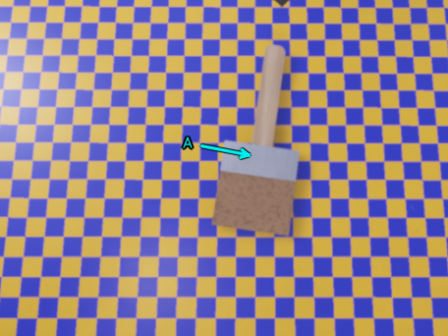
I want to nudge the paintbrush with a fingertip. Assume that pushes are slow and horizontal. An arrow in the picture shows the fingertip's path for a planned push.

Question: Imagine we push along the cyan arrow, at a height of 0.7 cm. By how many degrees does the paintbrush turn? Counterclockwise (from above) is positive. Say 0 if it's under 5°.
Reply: 0
